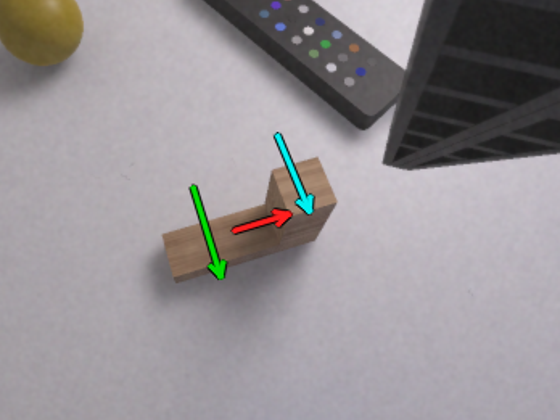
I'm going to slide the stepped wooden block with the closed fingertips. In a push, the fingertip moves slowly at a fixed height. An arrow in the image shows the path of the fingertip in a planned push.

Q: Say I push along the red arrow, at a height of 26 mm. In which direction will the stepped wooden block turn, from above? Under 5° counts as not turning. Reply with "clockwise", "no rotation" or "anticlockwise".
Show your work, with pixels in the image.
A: The push goes from [234, 230] to [288, 214].
In the image, it goes mostly right.
The center of mass is at [265, 222].
The push's line passes through the center of mass.
Pushing right, through the center of mass, slides it with almost no turn.
Answer: no rotation
